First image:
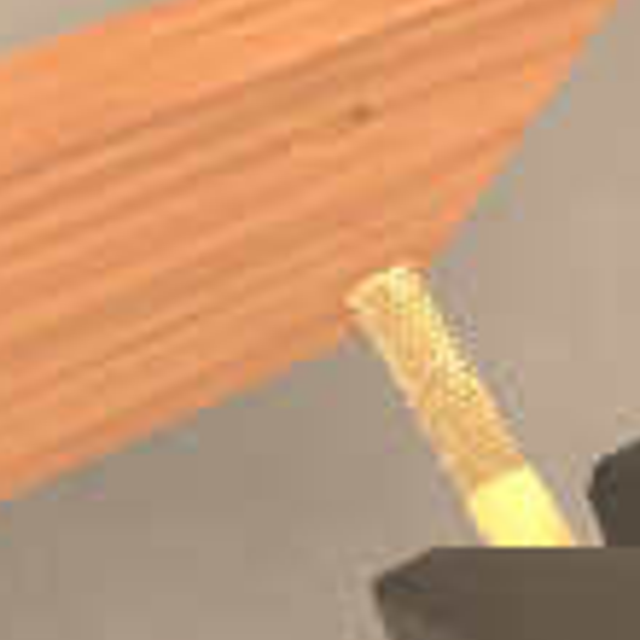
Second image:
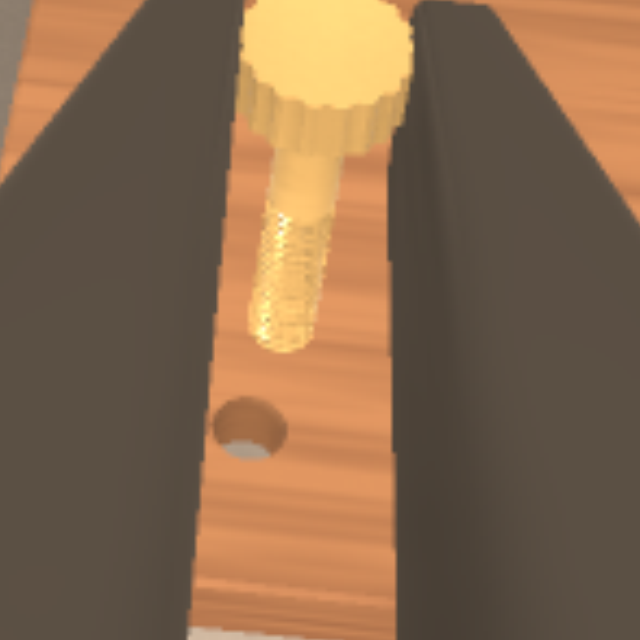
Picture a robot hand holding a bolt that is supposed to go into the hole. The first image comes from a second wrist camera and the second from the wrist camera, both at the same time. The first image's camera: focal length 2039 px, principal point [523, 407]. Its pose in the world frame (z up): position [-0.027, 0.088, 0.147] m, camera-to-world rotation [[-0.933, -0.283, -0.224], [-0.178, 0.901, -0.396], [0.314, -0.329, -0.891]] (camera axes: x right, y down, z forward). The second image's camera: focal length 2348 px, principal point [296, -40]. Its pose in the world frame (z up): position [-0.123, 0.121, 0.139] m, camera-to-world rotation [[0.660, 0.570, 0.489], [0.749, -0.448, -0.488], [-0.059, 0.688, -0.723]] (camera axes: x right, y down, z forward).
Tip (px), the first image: [380, 282]
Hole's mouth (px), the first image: [329, 131]
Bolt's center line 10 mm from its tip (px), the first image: [476, 446]
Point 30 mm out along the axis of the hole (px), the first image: [623, 632]
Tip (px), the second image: [280, 327]
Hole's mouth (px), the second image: [249, 427]
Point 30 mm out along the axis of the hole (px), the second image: [300, 100]
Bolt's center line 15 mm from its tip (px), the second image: [307, 163]
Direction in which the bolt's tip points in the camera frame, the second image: [-0.10, 0.72, 0.69]
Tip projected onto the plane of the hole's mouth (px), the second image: [268, 405]
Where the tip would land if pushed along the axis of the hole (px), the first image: [305, 153]
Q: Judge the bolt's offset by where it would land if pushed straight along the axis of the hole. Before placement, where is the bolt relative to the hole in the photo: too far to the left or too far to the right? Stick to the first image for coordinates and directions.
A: It's too far to the left.
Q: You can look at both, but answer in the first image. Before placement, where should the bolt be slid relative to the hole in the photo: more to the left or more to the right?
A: It should be slid more to the right.
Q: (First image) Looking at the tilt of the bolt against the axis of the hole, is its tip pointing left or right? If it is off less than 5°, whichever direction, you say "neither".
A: neither
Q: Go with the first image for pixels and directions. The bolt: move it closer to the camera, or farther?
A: Closer
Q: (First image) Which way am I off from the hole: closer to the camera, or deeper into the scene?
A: Deeper into the scene.
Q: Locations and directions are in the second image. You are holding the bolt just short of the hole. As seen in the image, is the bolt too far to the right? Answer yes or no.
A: Yes
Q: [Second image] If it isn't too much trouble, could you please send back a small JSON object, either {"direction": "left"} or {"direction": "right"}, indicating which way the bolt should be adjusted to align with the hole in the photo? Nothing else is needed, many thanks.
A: {"direction": "left"}
